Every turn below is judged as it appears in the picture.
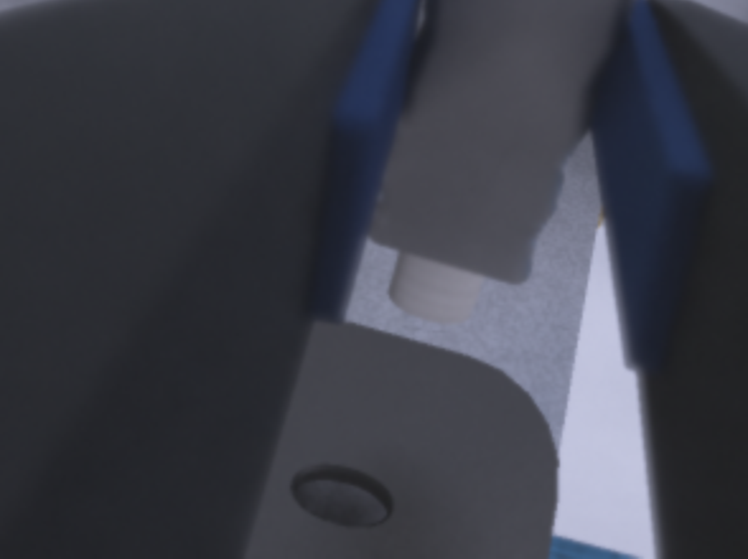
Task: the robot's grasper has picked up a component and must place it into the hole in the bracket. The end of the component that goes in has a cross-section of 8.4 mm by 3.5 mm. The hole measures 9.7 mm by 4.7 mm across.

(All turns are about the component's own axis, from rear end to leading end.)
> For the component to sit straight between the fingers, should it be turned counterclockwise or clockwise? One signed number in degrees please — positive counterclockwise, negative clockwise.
6
